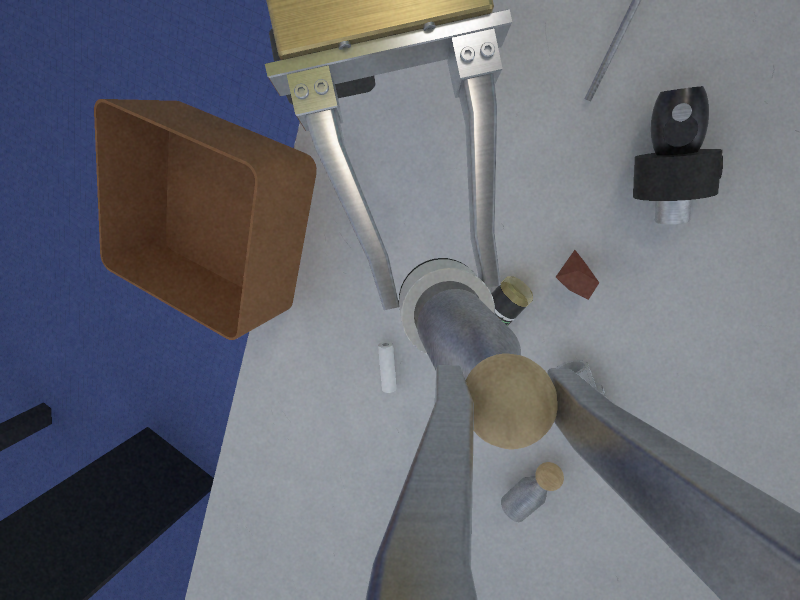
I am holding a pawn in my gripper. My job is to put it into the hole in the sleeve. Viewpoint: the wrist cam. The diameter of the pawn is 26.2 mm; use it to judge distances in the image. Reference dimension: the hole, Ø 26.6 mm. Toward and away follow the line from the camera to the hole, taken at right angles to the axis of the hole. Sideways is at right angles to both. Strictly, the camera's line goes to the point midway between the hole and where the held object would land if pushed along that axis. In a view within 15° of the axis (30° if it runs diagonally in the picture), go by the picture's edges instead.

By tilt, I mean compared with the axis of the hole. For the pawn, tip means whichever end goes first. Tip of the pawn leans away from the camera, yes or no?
No
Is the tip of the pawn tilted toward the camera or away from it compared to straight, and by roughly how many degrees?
Toward the camera, 5°
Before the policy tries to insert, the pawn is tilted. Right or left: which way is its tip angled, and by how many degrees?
Left, 4 degrees
